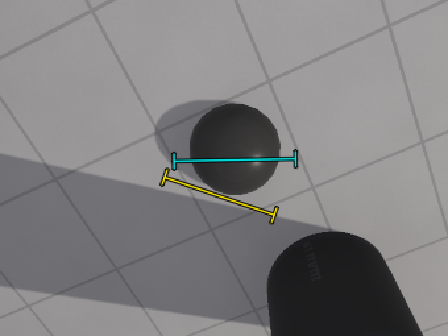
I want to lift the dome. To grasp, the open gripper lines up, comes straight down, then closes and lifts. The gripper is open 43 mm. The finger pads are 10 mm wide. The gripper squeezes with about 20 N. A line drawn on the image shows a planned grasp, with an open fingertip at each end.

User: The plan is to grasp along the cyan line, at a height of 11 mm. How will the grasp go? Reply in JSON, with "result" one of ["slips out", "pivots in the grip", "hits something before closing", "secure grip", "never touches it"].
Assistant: {"result": "slips out"}
